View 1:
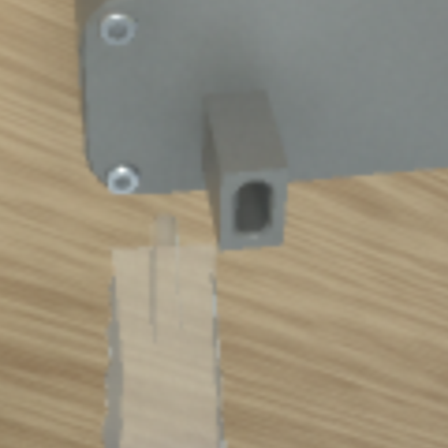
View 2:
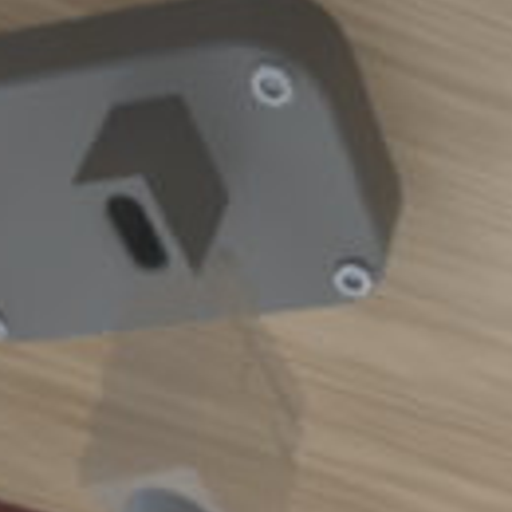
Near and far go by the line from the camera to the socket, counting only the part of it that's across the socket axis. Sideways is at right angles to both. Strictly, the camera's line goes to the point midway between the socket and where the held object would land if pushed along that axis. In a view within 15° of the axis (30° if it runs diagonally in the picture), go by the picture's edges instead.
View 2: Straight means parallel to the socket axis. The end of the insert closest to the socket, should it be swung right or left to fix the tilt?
It should be swung right.

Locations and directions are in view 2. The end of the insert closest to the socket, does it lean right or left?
It leans left.

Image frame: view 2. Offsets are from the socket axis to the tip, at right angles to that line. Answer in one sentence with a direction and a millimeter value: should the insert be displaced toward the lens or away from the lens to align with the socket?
It should be displaced 7 mm away from the lens.

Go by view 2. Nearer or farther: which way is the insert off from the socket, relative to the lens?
Nearer

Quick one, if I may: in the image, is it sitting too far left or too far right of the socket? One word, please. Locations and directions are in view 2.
right
